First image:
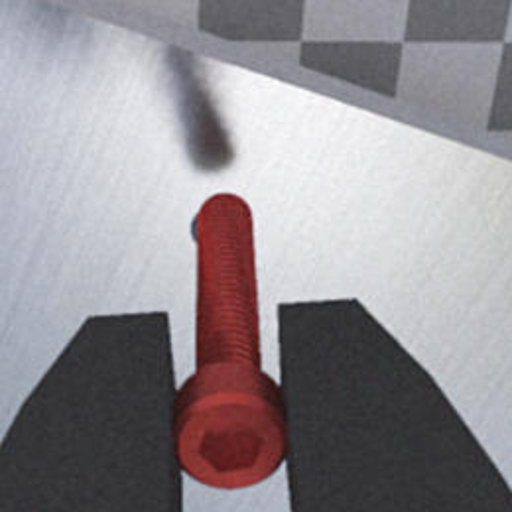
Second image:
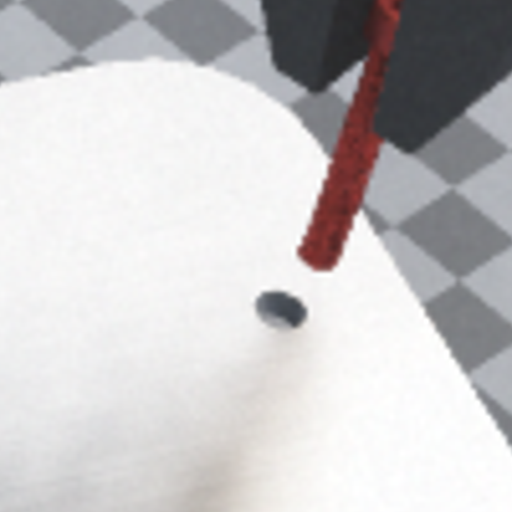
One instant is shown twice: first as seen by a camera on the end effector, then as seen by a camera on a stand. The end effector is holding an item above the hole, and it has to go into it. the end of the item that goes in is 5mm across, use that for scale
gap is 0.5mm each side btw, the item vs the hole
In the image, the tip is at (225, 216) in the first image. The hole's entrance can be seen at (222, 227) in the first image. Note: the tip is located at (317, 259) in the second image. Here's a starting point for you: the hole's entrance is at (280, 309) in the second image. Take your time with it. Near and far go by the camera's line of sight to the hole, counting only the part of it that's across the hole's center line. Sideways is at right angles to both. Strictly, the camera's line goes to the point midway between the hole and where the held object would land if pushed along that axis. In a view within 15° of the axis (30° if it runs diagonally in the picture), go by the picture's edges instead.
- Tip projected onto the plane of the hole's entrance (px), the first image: (220, 183)
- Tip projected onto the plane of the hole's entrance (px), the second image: (307, 289)
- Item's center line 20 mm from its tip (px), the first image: (227, 328)
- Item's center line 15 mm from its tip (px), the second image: (355, 154)
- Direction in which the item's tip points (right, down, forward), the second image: [-0.16, 0.78, 0.60]

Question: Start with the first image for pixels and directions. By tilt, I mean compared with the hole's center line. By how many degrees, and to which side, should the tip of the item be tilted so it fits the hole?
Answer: 3° to the left

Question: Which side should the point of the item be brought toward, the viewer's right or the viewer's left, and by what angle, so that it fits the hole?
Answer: The viewer's left, 3°

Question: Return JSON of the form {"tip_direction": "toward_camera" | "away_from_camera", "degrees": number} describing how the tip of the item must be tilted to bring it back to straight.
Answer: {"tip_direction": "toward_camera", "degrees": 11}

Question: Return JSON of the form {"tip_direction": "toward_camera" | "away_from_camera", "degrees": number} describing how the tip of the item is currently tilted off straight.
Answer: {"tip_direction": "away_from_camera", "degrees": 11}
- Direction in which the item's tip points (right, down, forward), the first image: [-0.02, -0.51, 0.86]
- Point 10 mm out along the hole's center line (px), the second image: (300, 250)
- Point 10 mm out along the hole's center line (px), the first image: (231, 295)

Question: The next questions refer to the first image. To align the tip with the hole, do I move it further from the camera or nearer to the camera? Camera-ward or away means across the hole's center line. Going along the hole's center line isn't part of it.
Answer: Further

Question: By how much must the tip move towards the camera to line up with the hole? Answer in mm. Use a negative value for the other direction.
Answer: -4.9

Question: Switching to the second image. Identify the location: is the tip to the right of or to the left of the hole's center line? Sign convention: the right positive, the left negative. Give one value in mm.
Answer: 2.1
